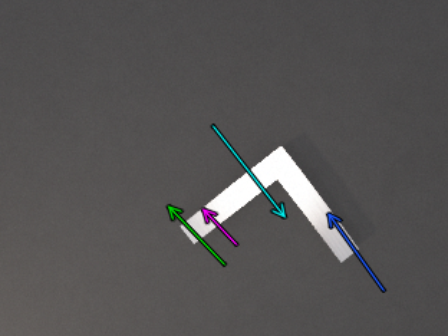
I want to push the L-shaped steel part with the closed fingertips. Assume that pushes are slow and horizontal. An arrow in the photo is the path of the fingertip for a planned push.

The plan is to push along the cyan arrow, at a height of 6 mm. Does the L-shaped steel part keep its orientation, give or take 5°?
Yes.
